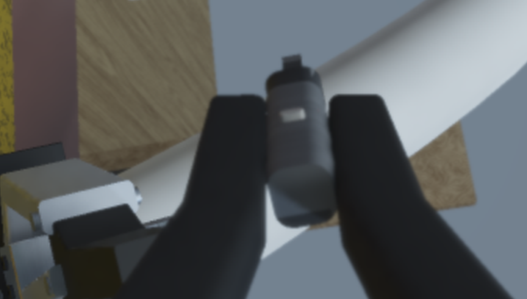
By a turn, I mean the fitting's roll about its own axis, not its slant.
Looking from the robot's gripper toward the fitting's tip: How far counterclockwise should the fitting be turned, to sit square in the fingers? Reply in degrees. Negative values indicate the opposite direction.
-12
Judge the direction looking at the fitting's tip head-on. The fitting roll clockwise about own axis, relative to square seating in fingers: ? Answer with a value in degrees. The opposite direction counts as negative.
+12
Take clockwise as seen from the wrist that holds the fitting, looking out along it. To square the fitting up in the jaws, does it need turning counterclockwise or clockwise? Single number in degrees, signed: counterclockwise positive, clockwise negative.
-12
